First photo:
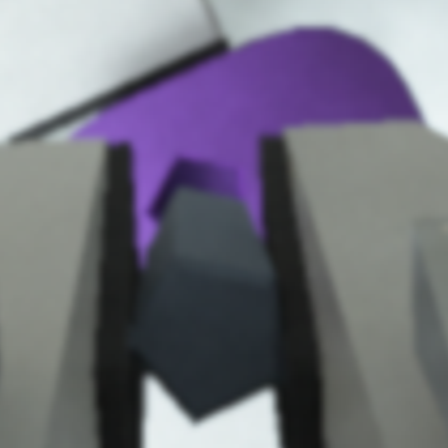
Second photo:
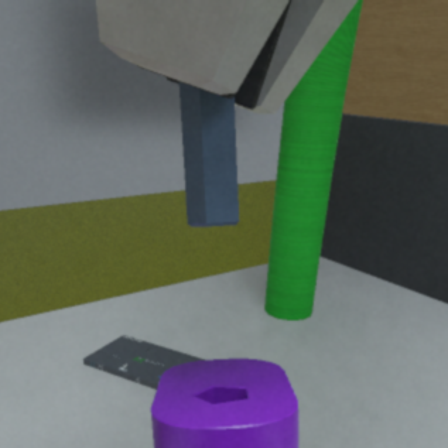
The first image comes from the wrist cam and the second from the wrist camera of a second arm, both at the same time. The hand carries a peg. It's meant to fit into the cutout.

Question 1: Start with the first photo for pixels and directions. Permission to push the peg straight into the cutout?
Yes. It's lined up and straight, so slide it straight in.
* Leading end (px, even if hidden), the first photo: [203, 240]
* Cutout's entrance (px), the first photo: [200, 205]
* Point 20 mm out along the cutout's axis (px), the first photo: [202, 232]
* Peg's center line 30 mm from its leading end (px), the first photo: [209, 313]
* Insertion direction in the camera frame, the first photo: [0.01, 0.15, 0.99]
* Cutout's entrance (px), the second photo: [222, 393]
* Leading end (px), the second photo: [215, 225]
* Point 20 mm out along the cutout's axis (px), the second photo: [215, 250]
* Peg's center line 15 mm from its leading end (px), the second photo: [209, 103]
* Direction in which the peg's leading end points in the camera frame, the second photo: [0.05, 0.97, 0.22]
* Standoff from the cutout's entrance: 23.2 mm
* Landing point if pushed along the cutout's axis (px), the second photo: [223, 393]
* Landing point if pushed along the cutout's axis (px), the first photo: [201, 207]
